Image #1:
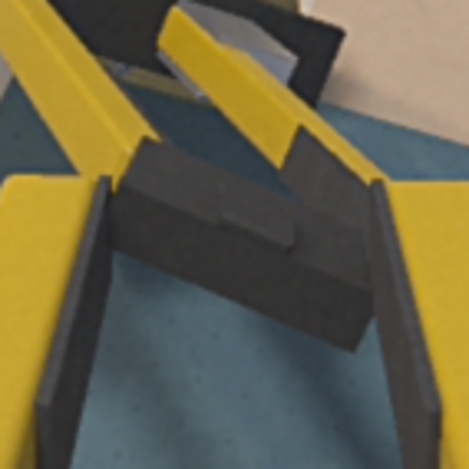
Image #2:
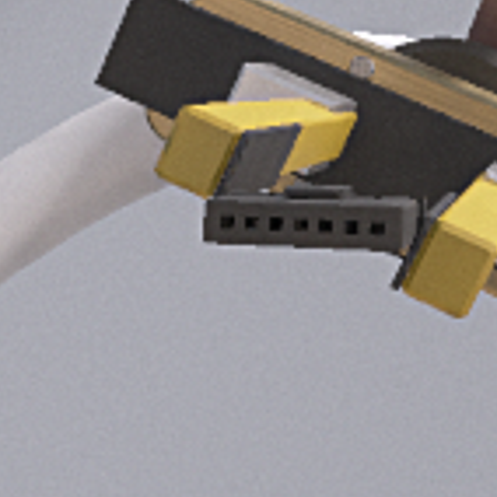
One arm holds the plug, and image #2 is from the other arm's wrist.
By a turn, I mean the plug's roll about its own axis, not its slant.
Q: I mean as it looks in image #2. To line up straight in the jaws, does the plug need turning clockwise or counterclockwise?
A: Clockwise
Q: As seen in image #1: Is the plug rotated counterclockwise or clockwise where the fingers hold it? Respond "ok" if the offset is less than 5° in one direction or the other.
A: Clockwise
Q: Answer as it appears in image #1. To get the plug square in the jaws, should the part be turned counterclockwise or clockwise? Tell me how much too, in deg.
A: 23° counterclockwise
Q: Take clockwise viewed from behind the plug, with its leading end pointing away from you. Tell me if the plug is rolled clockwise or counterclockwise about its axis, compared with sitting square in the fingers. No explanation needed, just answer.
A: Clockwise
